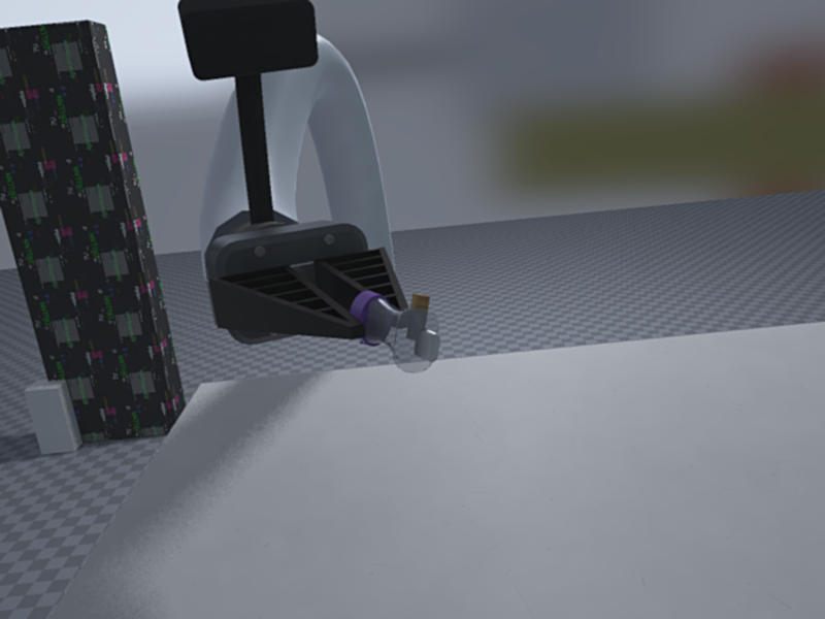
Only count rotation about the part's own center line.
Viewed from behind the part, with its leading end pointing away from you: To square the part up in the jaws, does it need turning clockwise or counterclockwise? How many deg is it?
Clockwise, 17 deg

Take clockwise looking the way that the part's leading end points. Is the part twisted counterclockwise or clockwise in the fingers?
Counterclockwise

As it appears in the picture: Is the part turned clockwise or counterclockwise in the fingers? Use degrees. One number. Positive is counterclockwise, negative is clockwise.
-17
